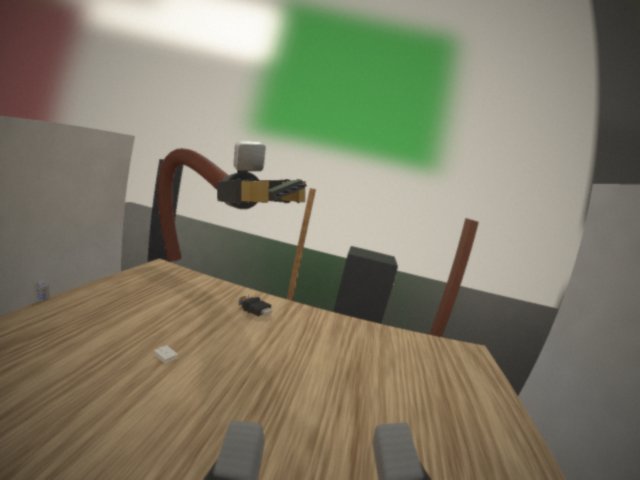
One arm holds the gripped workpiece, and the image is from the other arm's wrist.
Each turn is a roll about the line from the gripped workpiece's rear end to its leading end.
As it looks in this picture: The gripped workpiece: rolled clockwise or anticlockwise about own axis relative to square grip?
anticlockwise
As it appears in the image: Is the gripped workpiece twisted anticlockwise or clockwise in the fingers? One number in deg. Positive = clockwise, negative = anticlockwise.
-21
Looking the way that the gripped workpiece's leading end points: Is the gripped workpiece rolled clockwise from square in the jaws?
yes
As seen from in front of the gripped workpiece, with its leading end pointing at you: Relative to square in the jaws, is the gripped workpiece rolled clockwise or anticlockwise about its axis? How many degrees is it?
anticlockwise, 21 degrees
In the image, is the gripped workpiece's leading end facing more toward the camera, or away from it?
toward
